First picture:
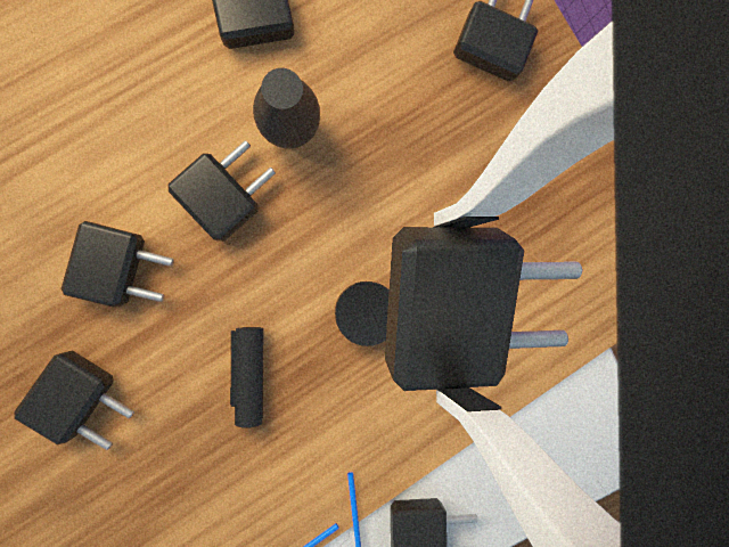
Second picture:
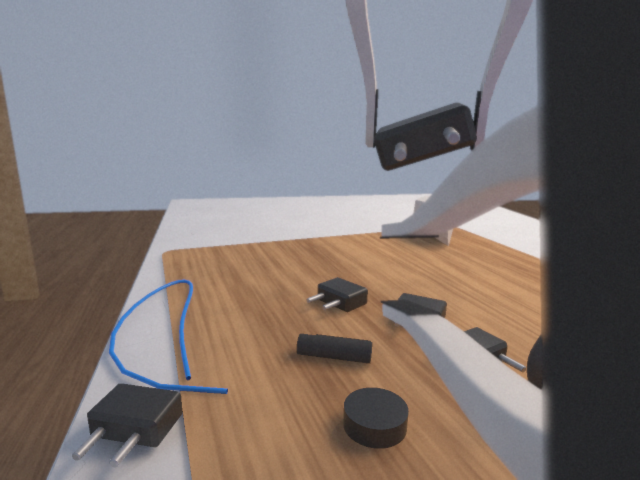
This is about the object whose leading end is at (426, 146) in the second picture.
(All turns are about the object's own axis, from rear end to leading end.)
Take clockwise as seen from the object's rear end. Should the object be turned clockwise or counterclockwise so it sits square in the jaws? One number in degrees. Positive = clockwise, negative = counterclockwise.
-20

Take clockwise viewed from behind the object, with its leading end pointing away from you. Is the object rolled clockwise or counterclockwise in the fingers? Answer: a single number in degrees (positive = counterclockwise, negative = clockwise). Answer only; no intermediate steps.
-20

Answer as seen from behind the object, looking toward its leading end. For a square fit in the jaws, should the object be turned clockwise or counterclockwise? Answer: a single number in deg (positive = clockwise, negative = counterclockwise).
-20

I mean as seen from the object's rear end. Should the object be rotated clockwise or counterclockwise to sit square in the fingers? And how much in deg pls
20° counterclockwise
